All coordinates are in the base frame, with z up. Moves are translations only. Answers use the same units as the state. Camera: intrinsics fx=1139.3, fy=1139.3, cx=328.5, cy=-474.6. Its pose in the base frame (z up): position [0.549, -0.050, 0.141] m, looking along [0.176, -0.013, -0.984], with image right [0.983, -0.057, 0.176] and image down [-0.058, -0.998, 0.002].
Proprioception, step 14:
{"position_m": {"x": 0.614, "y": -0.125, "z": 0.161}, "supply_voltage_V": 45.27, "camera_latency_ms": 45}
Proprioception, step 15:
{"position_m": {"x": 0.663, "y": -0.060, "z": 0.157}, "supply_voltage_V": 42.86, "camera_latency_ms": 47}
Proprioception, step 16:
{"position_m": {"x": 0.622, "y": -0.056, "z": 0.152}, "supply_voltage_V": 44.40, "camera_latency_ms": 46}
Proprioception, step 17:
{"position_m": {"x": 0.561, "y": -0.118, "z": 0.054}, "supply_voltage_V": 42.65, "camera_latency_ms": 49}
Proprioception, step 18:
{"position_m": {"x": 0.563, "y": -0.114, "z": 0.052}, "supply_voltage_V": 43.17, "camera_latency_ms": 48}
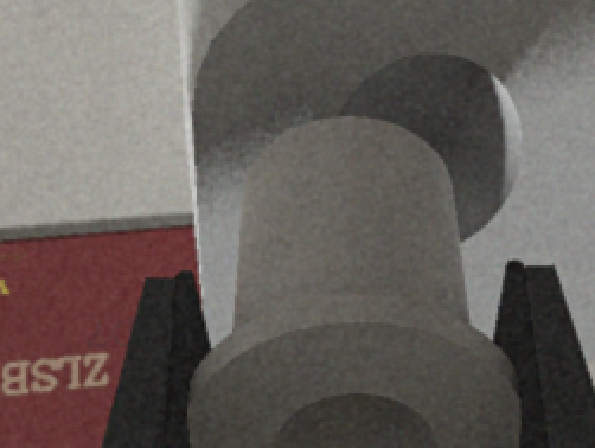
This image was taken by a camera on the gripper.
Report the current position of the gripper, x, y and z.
{"x": 0.563, "y": -0.114, "z": 0.052}

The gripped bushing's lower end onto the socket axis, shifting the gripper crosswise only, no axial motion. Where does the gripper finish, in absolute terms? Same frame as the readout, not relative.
{"x": 0.572, "y": -0.115, "z": 0.052}
